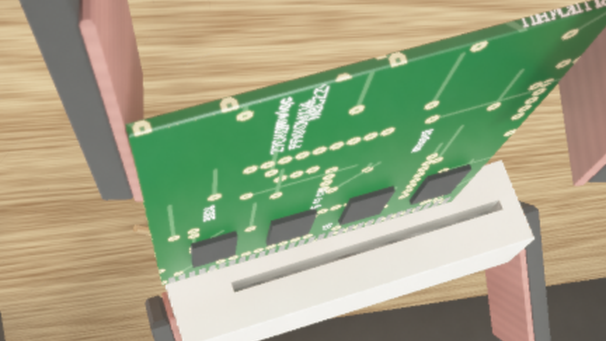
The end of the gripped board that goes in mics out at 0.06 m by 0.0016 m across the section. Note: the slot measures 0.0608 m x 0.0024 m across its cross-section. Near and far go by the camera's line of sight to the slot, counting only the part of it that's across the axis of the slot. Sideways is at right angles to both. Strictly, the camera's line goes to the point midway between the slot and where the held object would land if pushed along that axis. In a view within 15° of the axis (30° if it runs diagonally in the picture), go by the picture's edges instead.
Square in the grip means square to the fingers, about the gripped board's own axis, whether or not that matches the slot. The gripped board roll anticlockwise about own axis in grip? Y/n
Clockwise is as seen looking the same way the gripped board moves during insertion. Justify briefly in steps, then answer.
Across its leading end, its midline runs from (166, 280) to (445, 199)
Square in the fingers, that would run from (160, 243) to (453, 235)
So it's rolled about 15° anticlockwise
Final answer: yes
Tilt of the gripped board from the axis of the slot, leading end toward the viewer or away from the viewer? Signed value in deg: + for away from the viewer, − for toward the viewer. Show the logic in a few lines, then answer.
If it were straight, the gripped board would be seen about 21° from end-on
It's seen about 19° from end-on
Its rear end leans 21 - 19 = 2° toward the viewer, so its leading end points away from the viewer
Final answer: 2
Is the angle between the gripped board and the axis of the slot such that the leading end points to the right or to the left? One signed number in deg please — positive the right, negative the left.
-3
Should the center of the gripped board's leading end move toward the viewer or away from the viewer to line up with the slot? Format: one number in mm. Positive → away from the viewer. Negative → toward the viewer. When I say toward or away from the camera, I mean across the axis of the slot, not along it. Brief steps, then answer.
Leading end at (308, 239), slot at (368, 245)
Gap along the axis ≈ 11.3 mm
Pushed straight in, it lands at (303, 257)
Its miss has a component of 35.9 px toward the viewer
Scale that way ≈ 4.49 px/mm
Offset = 35.9 / 4.49 = 8.0 mm
Final answer: 8.0
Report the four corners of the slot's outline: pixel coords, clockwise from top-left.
(231, 281), (498, 200), (502, 209), (235, 292)
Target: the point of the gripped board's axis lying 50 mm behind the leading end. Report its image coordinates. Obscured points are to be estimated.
(359, 123)
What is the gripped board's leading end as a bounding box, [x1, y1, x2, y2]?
[164, 196, 446, 284]
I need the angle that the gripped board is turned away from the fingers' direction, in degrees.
4 deg
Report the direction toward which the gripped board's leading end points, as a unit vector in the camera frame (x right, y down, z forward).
[-0.05, 0.16, 0.99]
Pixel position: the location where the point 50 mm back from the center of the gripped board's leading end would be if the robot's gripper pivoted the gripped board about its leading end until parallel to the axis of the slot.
(346, 109)
